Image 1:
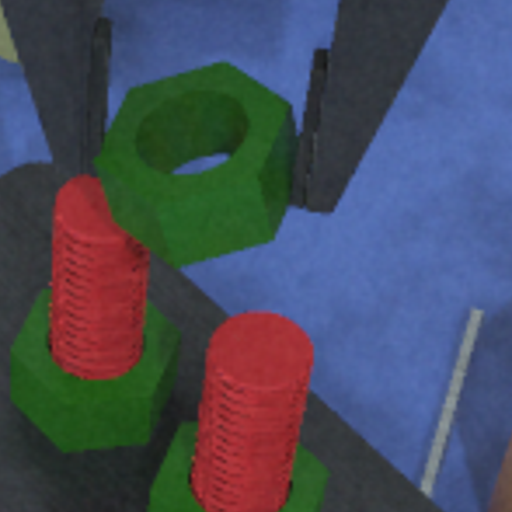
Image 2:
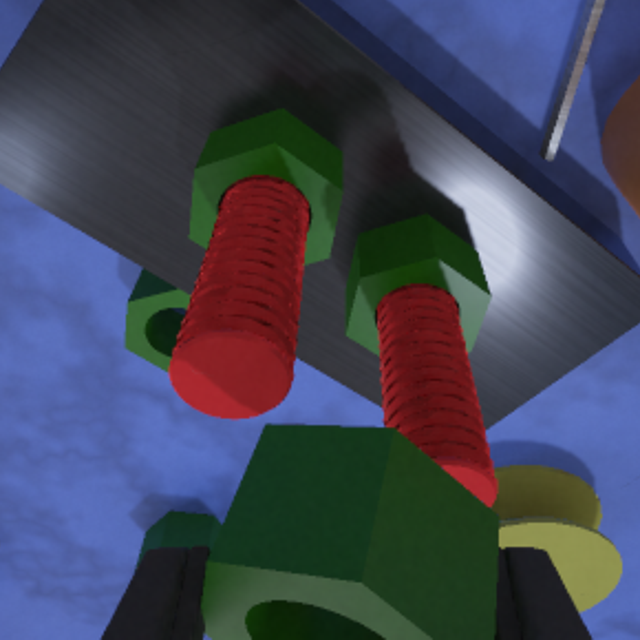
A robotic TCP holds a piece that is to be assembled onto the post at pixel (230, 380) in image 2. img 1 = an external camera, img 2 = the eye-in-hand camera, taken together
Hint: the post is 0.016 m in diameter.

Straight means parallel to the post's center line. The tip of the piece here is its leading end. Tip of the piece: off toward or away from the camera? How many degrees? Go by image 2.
Toward, 3°
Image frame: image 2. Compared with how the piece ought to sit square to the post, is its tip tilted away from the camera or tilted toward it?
Toward it
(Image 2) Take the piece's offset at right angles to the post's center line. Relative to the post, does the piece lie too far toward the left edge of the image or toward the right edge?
It lies too far toward the right edge.
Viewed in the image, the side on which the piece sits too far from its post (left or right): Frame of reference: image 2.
Right
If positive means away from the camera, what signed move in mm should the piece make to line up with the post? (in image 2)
-4.0 mm
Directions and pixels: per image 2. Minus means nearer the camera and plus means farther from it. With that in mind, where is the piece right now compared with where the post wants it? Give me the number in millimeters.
+4.0 mm
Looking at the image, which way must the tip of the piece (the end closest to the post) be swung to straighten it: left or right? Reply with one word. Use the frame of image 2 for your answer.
left
